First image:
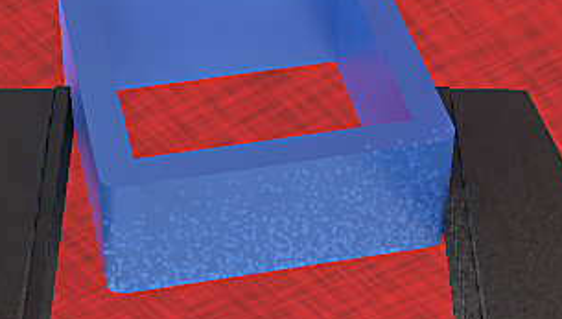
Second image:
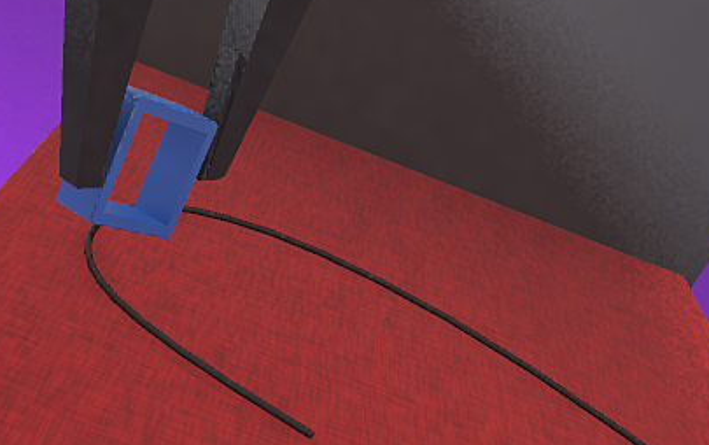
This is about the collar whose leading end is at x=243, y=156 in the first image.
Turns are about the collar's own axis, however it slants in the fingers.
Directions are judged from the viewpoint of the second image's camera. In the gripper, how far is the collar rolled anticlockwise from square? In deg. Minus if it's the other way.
-13
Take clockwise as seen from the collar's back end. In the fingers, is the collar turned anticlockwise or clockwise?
Anticlockwise
